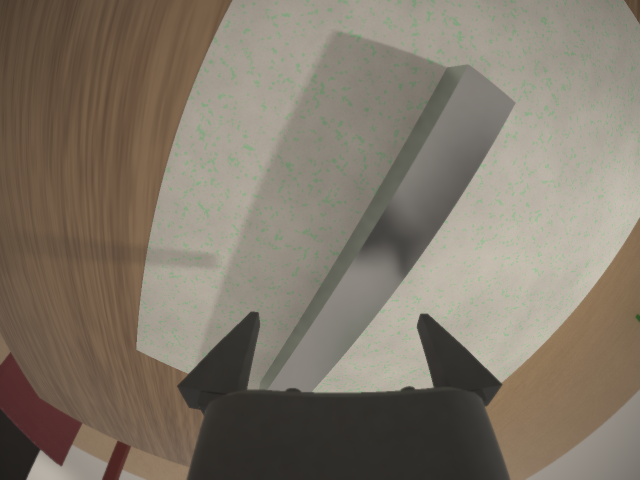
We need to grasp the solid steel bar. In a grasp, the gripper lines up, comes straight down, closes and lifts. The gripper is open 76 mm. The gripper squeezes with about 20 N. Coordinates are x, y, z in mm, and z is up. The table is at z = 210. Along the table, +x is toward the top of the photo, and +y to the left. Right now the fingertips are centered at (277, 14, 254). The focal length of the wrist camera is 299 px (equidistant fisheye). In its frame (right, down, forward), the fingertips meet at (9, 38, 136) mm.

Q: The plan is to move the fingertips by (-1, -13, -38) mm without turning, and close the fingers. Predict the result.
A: It swings in the fingers, since they grip too far from its center of mass.
